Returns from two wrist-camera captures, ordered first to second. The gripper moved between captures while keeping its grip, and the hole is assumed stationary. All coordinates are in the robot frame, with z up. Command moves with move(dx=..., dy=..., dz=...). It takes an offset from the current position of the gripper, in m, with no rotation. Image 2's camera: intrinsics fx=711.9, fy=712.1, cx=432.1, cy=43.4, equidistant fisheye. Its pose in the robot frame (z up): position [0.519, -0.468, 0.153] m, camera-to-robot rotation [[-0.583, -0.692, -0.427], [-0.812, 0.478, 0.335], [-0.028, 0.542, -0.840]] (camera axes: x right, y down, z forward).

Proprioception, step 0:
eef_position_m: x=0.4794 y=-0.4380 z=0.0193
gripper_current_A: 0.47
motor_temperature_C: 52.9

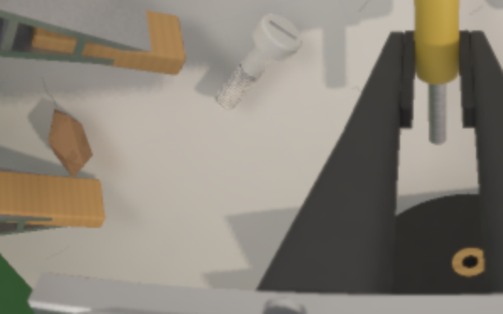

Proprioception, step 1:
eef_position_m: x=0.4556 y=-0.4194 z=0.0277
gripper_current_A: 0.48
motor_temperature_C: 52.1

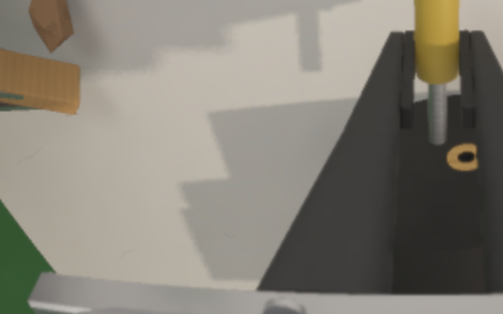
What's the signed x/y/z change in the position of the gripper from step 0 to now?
x=-0.0238 y=0.0186 z=0.0084

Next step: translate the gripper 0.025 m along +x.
move(dx=0.0250, dy=0.0000, dz=0.0000)
